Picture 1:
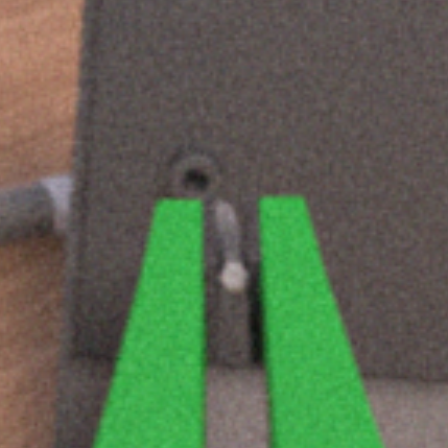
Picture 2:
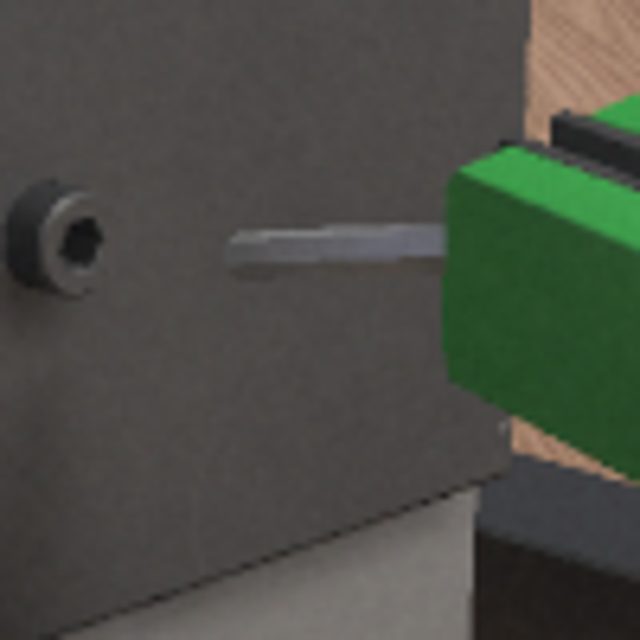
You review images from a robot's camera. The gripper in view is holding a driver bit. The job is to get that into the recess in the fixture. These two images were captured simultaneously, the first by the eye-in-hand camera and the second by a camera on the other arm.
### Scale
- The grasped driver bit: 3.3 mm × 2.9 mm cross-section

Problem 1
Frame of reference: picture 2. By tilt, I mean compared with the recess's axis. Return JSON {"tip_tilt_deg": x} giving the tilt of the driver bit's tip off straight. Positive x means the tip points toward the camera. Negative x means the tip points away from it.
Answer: {"tip_tilt_deg": -6}
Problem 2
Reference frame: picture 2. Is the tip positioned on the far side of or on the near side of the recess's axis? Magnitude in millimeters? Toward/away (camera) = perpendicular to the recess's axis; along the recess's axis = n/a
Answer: 3 mm to the far side
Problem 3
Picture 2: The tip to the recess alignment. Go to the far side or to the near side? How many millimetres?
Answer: 3 mm to the near side
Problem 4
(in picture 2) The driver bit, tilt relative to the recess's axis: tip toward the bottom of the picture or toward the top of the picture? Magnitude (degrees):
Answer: 13° down
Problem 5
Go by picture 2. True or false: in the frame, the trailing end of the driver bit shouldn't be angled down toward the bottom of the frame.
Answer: False
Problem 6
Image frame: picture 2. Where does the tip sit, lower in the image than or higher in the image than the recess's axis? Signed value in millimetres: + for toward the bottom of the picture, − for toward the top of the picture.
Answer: -2
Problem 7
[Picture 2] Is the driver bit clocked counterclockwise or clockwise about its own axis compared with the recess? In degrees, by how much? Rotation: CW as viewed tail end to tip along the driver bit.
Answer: Hard to tell from this view: probably between 4° clockwise and 28° counterclockwise. A closer look or another angle would help.
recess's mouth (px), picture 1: (194, 182)
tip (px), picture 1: (220, 212)
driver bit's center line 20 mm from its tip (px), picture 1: (227, 242)
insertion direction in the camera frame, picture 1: [-0.03, -0.30, 0.95]
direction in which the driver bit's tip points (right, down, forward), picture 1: [-0.05, -0.06, 1.00]
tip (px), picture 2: (238, 257)
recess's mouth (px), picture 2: (82, 246)
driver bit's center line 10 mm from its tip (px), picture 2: (344, 252)
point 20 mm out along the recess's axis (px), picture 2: (290, 310)
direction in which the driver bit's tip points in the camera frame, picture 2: [-0.69, -0.03, 0.72]
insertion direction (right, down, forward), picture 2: [-0.71, -0.26, 0.66]
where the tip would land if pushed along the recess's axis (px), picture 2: (117, 221)
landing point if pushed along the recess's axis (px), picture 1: (219, 176)
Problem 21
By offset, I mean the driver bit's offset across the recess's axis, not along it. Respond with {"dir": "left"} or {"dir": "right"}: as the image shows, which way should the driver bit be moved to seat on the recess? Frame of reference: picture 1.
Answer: {"dir": "left"}
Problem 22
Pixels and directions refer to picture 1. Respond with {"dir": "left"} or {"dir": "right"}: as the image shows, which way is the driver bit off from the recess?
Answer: {"dir": "right"}
